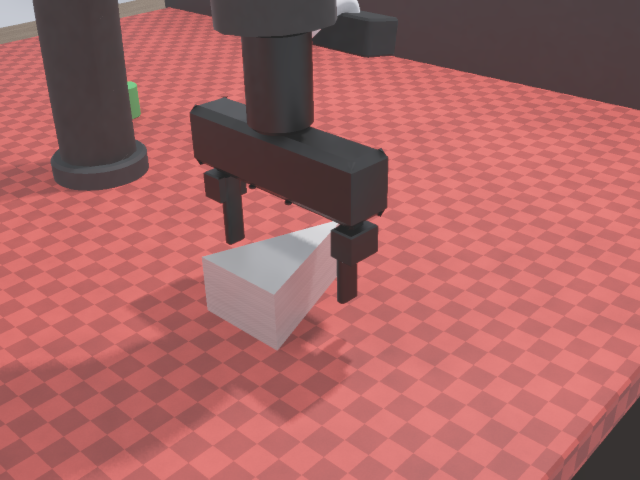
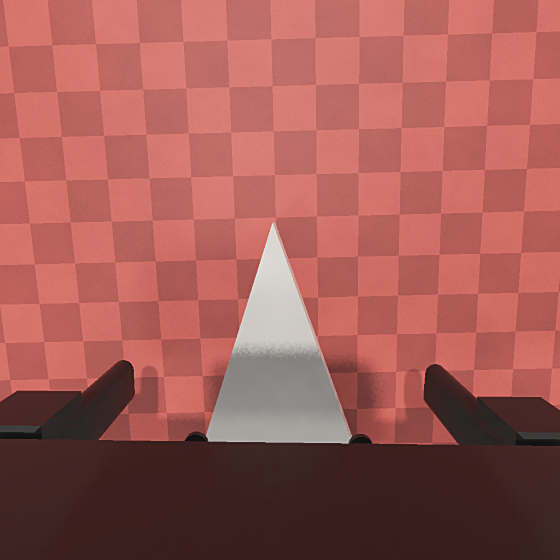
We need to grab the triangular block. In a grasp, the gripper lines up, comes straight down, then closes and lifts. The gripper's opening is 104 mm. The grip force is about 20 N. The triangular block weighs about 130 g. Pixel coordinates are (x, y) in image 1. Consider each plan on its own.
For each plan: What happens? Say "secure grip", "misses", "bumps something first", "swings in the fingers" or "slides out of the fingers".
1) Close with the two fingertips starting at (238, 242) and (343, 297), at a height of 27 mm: secure grip
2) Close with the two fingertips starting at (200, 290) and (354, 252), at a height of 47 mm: misses
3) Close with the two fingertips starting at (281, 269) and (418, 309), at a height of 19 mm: bumps something first
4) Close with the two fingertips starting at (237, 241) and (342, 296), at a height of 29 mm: secure grip
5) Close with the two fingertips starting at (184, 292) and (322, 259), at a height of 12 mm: bumps something first
